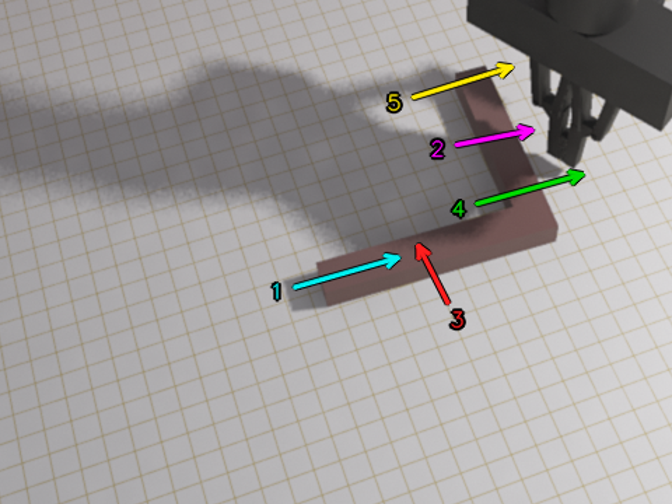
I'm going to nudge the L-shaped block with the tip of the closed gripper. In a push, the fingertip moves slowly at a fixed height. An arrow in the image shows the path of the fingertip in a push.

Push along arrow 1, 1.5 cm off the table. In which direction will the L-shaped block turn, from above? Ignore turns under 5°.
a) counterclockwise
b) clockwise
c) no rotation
a
